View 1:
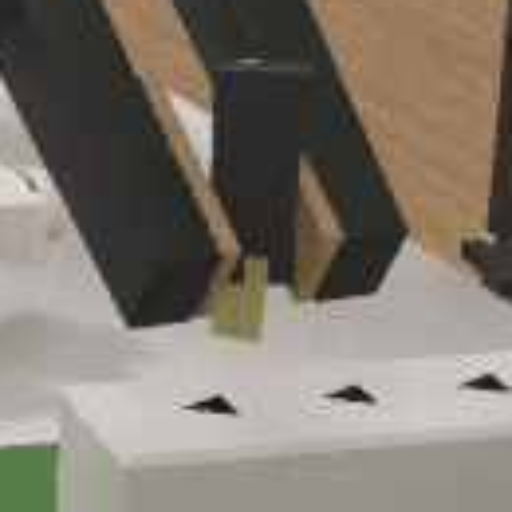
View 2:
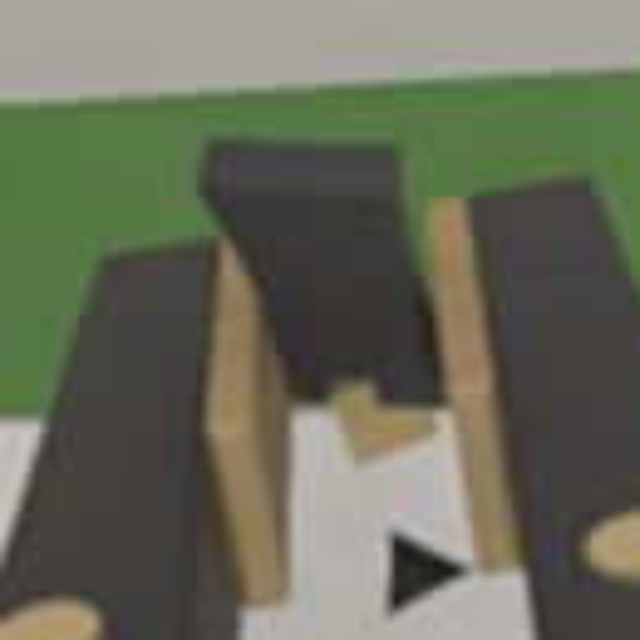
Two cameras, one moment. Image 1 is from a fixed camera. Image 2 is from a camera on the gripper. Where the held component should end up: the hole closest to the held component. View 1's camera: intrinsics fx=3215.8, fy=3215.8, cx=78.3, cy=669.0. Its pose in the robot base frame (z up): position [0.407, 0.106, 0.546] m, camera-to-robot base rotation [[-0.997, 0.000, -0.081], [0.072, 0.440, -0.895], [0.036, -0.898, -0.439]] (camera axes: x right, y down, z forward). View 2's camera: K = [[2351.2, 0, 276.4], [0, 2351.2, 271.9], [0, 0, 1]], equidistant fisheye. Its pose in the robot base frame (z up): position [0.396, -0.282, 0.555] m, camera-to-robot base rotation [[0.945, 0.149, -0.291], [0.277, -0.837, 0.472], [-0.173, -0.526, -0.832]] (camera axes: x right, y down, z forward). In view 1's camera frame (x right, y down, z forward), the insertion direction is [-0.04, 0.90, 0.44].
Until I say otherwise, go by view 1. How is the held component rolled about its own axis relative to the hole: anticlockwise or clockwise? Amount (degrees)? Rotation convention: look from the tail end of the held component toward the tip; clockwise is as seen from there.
7° clockwise

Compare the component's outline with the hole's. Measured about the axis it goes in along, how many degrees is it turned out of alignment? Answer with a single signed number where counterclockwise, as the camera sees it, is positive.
-7 degrees

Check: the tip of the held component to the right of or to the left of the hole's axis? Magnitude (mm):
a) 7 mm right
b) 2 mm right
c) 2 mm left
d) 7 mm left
b

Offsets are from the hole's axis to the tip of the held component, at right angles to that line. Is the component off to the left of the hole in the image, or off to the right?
It's off to the right.

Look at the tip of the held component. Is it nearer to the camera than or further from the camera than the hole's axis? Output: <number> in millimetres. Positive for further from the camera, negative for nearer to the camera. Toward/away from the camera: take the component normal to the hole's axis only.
-4

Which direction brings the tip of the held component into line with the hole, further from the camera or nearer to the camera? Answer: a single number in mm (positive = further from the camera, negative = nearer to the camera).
4

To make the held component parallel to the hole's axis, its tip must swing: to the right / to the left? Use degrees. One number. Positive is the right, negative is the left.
2

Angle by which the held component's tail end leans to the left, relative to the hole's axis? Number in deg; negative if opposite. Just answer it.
-2

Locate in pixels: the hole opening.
x=214, y=406

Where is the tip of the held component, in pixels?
x=239, y=334

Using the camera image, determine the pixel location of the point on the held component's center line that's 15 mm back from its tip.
x=252, y=200

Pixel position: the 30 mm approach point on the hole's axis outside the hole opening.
x=229, y=143

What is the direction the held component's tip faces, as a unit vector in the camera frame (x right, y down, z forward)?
[-0.07, 0.90, 0.43]

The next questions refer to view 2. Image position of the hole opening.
x=417, y=571

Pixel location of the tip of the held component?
x=390, y=431

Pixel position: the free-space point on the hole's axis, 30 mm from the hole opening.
x=349, y=340

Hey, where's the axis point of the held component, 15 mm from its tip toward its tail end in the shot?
x=346, y=308

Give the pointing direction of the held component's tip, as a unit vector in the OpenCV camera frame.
[0.21, 0.53, 0.83]

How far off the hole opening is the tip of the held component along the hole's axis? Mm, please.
10 mm

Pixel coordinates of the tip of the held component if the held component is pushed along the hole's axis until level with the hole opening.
x=410, y=503

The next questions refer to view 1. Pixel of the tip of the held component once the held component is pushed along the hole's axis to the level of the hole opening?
x=234, y=422

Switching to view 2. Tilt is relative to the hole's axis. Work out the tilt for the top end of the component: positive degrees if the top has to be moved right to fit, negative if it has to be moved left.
+2°
